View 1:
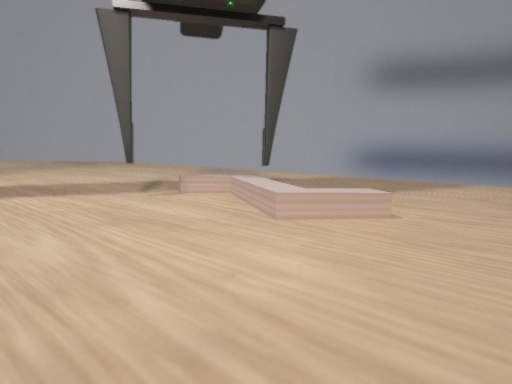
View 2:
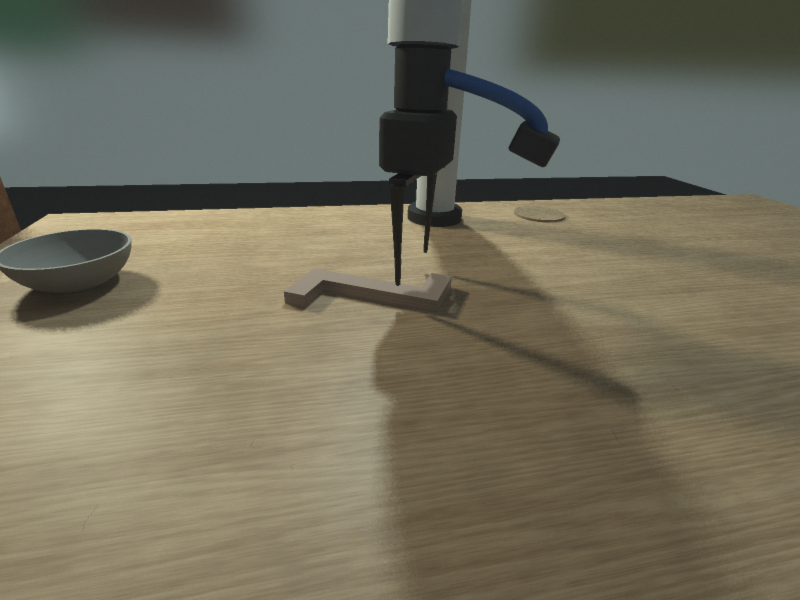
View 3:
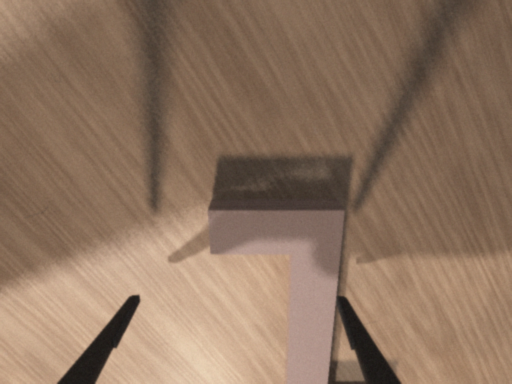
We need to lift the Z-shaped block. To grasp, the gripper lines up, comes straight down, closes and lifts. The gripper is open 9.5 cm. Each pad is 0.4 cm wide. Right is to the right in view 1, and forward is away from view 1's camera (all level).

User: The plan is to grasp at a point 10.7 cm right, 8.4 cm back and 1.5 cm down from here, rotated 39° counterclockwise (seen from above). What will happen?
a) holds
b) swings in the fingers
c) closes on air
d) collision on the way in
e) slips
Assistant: e
